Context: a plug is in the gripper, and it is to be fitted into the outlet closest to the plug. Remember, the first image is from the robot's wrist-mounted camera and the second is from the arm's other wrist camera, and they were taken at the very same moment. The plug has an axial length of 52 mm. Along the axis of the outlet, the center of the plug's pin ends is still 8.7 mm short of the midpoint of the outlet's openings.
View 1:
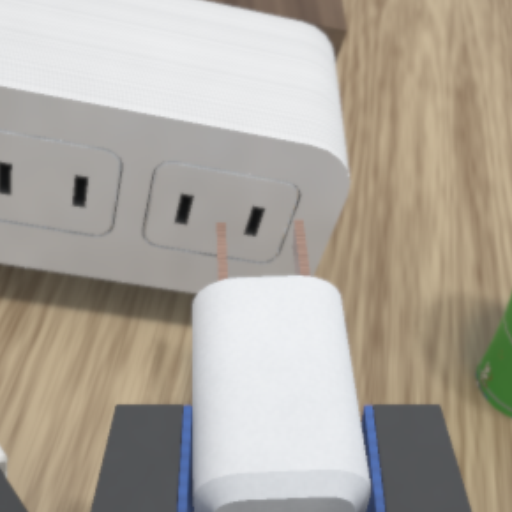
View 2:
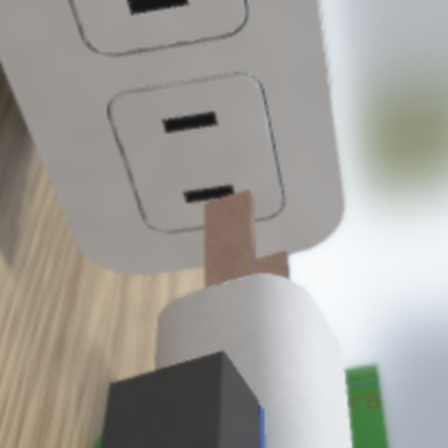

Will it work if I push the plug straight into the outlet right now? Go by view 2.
No. Tilt the plug's back end 3° towards the camera, pivoting on its tip. Roll it 13° clockwise, as seen from its back end. Shift the plug 6.4 mm left and 4.8 mm towards the camera. Then slide it straight in.
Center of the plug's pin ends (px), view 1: (259, 233)
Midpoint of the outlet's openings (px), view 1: (219, 215)
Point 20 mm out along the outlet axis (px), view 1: (216, 299)
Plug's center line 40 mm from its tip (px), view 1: (276, 443)
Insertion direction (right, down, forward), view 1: [0.00, -0.75, 0.67]
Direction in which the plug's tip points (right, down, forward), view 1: [-0.05, -0.76, 0.65]
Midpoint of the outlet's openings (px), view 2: (199, 159)
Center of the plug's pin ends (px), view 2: (248, 228)
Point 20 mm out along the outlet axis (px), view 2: (198, 264)
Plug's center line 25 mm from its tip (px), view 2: (252, 382)
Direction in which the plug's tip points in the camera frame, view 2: [0.00, -0.78, 0.63]
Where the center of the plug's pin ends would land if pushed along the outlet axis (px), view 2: (246, 185)
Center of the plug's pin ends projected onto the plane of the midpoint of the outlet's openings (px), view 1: (259, 198)
